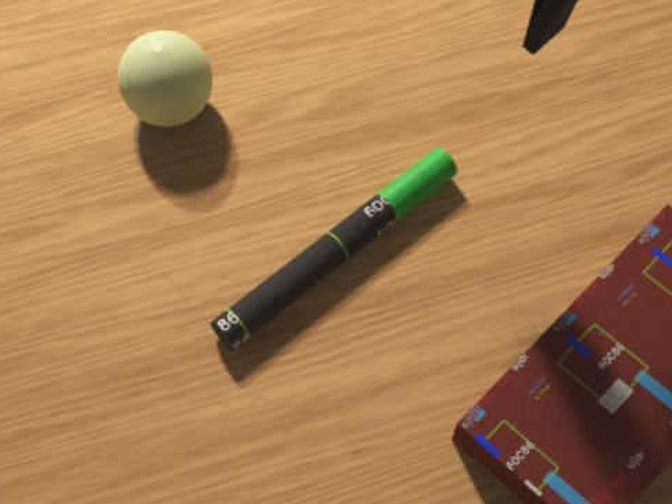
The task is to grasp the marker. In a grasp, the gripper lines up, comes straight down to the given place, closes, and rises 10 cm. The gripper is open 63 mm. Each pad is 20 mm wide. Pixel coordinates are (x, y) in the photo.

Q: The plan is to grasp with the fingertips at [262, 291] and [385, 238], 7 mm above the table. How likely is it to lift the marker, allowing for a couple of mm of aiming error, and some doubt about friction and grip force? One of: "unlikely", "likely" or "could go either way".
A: unlikely
